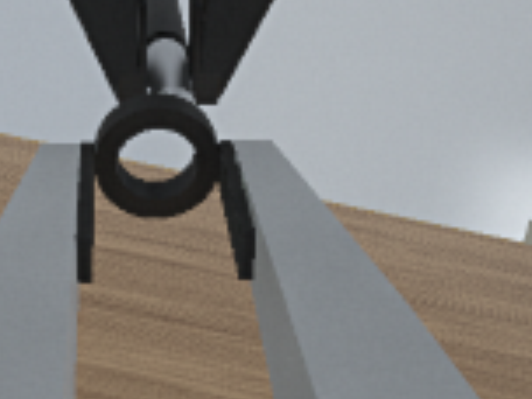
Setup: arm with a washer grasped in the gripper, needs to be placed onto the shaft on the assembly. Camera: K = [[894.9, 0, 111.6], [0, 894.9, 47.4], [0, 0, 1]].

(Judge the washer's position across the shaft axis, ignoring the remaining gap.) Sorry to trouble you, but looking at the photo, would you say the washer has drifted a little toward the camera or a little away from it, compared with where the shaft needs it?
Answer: toward
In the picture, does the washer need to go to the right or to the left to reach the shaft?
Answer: It needs to go to the right.
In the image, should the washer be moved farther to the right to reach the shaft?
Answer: Yes
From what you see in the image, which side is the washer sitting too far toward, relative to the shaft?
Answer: The left
